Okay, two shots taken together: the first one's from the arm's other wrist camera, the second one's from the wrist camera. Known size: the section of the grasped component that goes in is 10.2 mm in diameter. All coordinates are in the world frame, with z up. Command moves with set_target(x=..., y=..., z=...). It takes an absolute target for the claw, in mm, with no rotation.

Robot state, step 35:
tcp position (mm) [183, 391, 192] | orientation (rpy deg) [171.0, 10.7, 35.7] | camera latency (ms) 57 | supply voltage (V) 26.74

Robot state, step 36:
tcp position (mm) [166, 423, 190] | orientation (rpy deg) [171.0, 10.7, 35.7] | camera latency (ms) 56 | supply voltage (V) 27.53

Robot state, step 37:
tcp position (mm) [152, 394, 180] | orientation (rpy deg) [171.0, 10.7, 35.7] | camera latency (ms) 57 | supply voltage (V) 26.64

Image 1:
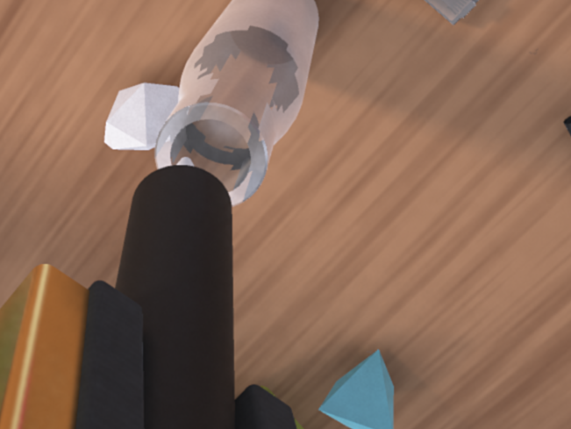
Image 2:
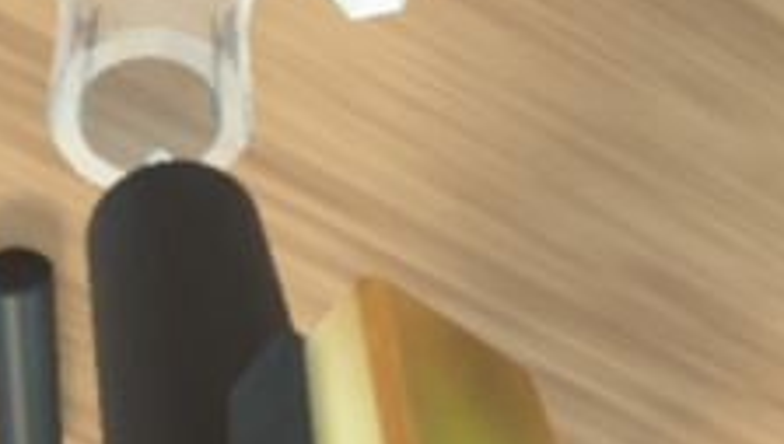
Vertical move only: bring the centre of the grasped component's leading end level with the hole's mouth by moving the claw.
set_target(x=152, y=394, z=179)
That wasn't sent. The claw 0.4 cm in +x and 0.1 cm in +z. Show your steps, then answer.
Now at [152, 394, 180]
Move by [4, 0, 1]
x: 152 + 4 = 156
y: 394 + 0 = 394
z: 180 + 1 = 181
Answer: set_target(x=156, y=394, z=181)
